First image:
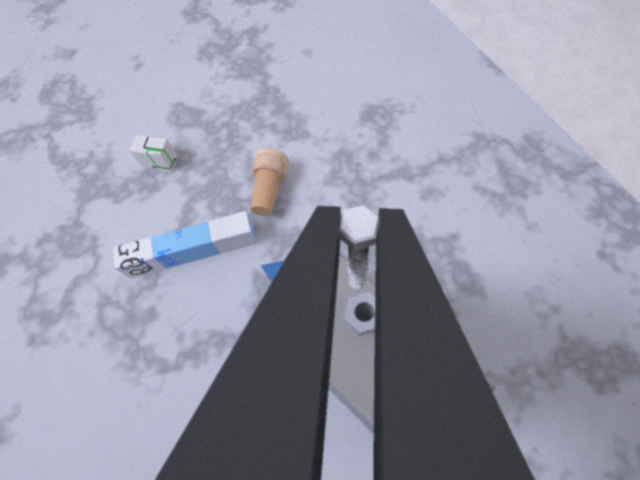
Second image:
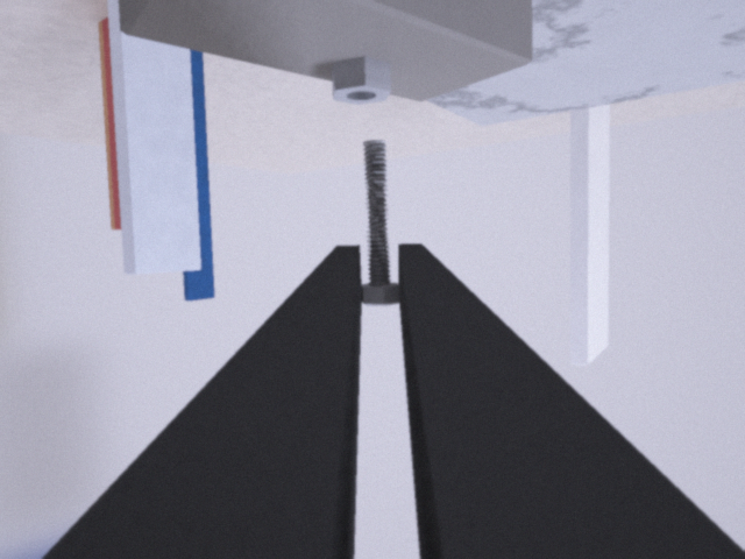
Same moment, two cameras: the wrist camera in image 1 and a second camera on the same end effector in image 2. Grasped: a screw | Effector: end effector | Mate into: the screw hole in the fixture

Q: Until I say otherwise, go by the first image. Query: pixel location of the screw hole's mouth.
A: (364,311)
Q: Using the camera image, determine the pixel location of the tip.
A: (357,281)
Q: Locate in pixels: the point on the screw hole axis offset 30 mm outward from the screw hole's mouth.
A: (367,286)
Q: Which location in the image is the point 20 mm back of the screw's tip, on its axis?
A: (358,256)
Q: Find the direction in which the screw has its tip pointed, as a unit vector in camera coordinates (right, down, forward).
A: [0.07, 0.44, 0.90]
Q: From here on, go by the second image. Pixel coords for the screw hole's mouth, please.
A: (361,95)
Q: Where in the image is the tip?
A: (374,141)
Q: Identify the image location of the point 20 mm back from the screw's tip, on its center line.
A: (377,224)
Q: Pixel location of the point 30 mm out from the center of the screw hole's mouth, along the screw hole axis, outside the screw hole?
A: (364,230)
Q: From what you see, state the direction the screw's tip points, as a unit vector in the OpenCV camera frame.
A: [-0.04, -0.99, -0.13]
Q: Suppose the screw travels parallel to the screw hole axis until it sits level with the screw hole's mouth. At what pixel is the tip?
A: (373,105)
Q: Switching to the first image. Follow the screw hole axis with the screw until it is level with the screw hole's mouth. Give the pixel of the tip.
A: (357,288)
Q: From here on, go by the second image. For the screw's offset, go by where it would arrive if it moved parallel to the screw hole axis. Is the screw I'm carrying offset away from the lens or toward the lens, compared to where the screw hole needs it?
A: It's offset away from the lens.
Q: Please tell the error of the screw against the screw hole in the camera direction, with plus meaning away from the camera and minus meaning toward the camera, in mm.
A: +8.0 mm
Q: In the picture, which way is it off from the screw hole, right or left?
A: right
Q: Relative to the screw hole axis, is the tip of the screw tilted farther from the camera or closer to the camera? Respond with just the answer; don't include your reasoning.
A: closer
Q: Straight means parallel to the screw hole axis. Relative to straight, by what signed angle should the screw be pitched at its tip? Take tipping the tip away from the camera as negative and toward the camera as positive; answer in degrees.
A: -3°
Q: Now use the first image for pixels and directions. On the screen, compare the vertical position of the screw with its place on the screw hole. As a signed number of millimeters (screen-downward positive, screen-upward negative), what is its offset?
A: -8.2 mm
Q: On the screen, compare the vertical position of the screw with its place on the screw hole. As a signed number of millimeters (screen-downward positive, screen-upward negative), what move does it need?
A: +8.2 mm
